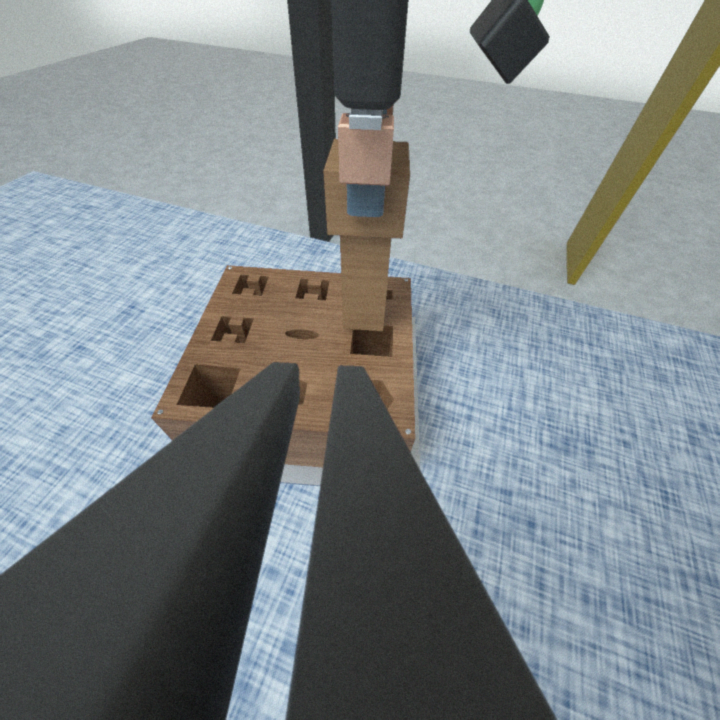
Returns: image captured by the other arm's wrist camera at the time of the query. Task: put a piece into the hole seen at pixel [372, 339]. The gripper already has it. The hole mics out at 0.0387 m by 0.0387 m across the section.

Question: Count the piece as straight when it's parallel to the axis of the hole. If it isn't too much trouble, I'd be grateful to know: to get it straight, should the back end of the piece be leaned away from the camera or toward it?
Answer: Toward

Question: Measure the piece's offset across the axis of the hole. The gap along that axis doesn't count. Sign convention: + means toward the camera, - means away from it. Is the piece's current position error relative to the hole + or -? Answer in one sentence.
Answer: The error is -.

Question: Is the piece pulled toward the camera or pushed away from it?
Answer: pushed

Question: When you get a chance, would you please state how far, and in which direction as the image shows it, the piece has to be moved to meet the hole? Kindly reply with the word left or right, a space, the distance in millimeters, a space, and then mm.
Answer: right 9.2 mm

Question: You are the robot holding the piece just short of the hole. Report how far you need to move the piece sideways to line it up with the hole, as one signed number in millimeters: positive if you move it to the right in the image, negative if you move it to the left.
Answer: +9.2 mm

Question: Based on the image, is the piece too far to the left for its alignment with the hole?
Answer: Yes
